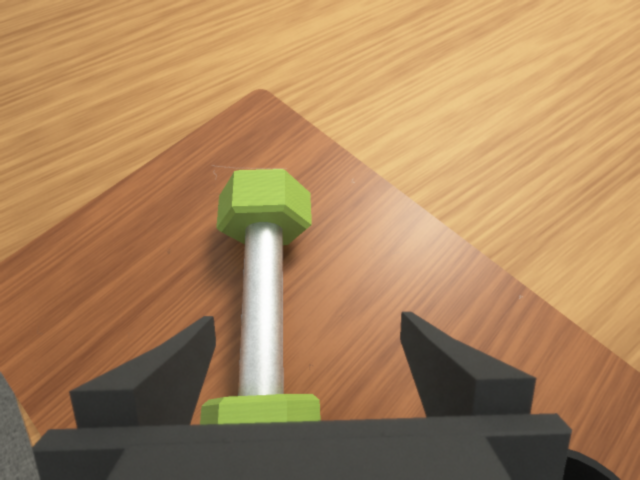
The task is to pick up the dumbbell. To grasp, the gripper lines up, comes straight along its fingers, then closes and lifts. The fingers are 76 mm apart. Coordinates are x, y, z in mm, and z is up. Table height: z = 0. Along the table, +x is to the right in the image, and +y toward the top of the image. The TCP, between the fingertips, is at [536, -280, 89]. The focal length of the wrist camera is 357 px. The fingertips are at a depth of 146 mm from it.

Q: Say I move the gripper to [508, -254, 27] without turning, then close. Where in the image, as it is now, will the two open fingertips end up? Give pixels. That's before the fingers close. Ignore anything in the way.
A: [199, 306] and [327, 303]

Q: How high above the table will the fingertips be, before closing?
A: 27 mm

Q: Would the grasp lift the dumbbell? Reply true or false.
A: true

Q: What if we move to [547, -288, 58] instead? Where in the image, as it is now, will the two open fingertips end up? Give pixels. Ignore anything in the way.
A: [251, 360] and [409, 356]

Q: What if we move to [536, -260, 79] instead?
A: [225, 289] and [391, 286]
